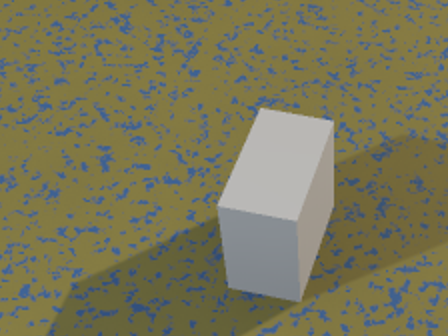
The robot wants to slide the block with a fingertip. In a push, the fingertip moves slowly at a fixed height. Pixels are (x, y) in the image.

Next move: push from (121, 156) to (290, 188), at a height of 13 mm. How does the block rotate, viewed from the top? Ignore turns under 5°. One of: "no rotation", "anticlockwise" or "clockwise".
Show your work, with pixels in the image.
In the image, it goes mostly right.
The center of mass is at (280, 205). Projected to the push's height, it's at (281, 214).
The push's line passes above the center of mass.
Pushing right, above the center of mass, turns it clockwise.
Answer: clockwise
